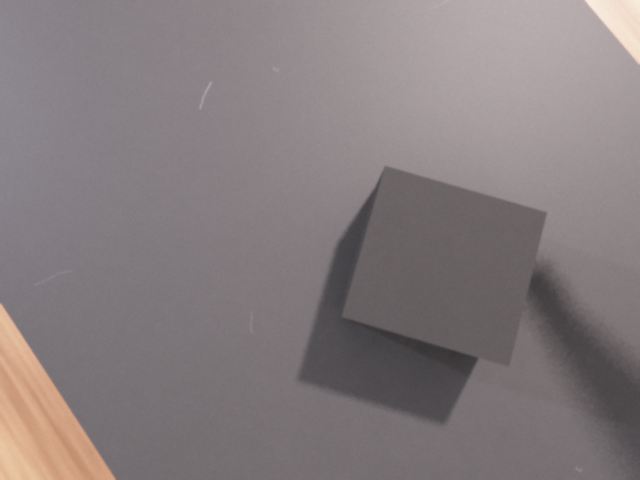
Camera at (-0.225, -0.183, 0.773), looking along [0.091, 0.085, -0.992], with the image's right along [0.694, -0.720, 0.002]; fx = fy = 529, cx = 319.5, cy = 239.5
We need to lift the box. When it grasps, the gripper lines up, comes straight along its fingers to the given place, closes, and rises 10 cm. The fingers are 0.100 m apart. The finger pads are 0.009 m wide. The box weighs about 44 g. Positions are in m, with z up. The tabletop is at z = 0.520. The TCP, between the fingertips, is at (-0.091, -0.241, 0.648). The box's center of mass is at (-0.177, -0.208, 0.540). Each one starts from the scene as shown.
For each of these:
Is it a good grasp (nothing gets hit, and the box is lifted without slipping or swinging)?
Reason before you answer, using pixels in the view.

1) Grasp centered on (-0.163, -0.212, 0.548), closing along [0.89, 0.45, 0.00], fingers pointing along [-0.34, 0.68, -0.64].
Open fingertips: (436, 361) and (497, 139)
Their height above the table: 0.028 m
Way in: clear.
The fingers overlap it by 0.023 m from their tips.
Width at the pads: 0.065 m
Once gripped, the pads press on it head-on.
Weight: about 44 g
Center of mass: (435, 267)
The pads can hold that.
Answer: Yes

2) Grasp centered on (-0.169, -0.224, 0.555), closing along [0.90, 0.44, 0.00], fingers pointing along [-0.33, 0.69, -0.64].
Open fingertips: (449, 394) and (515, 164)
Their height above the table: 0.035 m
Way in: clear.
The fingers overlap it by 0.012 m from their tips.
Width at the pads: 0.064 m
Once gripped, the pads press on it head-on.
Weight: about 44 g
Center of mass: (435, 267)
The pads can hold that.
Answer: Yes

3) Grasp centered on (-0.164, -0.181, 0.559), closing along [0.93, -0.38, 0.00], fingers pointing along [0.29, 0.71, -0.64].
Open fingertips: (306, 244) and (526, 148)
Their height above the table: 0.039 m
Way in: clear.
The fingers overlap it by 0.006 m from their tips.
They meet a corner or a slope.
That's too steep for friction to hold.
Answer: No

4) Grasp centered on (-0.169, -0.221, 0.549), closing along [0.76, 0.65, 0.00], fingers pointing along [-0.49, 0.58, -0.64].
Open fingertips: (471, 394) and (477, 159)
Their height above the table: 0.029 m
Way in: clear.
The fingers overlap it by 0.022 m from their tips.
Width at the pads: 0.068 m
Once gripped, the pads press on it about 5° from head-on.
Weight: about 44 g
Center of mass: (435, 267)
The pads can hold that.
Answer: Yes

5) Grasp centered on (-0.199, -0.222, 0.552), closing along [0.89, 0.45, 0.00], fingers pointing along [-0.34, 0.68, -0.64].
Open fingertips: (395, 446) and (461, 212)
Their height above the table: 0.032 m
Way in: a finger hits the box at (508, 218).
Answer: No

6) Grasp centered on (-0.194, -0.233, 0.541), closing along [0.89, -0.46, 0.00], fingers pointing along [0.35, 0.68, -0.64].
Open fingertips: (342, 372) and (557, 296)
Their height above the table: 0.021 m
Way in: clear.
The fingers overlap it by 0.025 m from their tips.
They meet a corner or a slope.
That's too steep for friction to hold.
Answer: No
